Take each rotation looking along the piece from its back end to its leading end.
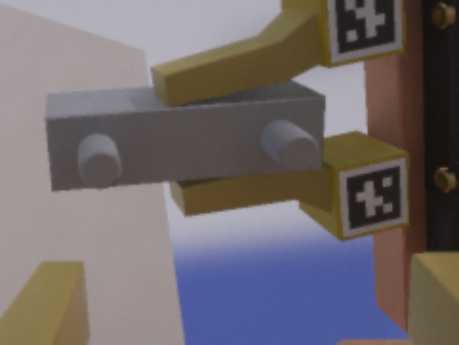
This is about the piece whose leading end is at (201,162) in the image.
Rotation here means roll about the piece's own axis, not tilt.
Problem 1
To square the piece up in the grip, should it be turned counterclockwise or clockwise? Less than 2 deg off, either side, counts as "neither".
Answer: Clockwise
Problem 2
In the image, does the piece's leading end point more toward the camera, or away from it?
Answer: Toward
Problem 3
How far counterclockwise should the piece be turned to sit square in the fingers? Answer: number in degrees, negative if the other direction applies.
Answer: -6.9
